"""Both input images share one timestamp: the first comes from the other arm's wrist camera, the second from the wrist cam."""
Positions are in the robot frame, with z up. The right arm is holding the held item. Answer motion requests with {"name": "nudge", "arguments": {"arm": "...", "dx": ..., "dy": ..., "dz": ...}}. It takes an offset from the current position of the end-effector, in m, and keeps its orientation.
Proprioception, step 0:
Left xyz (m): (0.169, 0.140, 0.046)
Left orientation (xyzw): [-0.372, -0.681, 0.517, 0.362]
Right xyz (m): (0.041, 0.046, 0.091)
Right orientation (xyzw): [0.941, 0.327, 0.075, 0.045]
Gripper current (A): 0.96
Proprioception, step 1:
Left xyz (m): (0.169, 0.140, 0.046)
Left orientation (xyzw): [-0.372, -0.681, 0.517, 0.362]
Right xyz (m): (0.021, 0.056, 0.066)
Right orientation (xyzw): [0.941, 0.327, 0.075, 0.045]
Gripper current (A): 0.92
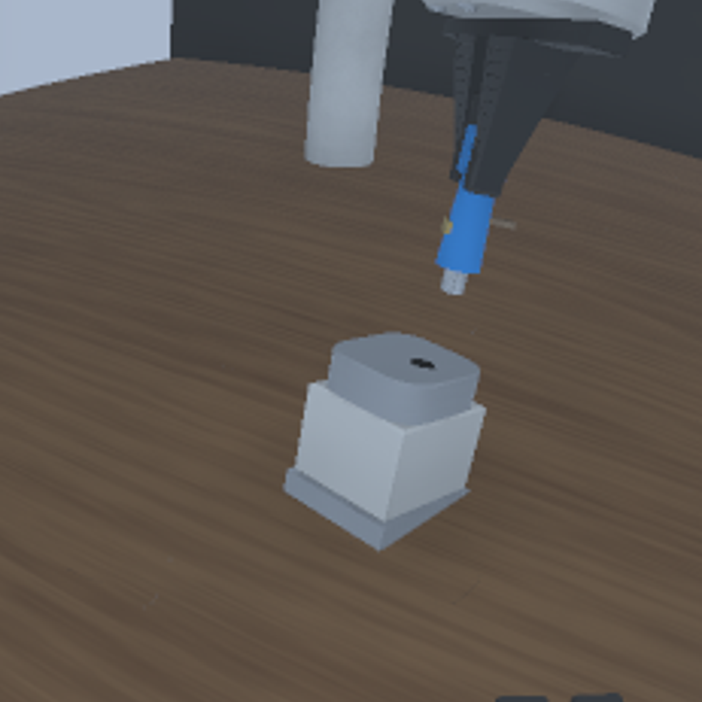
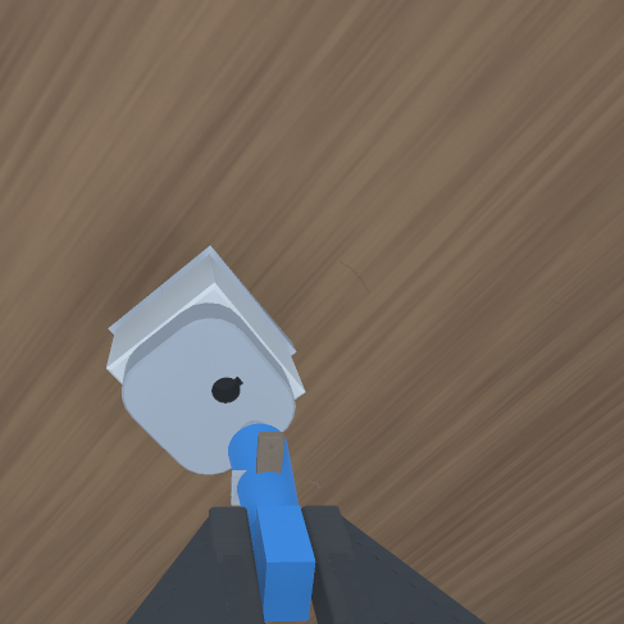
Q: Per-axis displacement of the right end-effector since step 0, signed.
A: (-0.020, 0.010, -0.025)
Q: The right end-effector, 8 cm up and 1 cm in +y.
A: {"name": "nudge", "arguments": {"arm": "right", "dx": 0.000, "dy": 0.010, "dz": 0.080}}
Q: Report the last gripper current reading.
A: 0.92 A
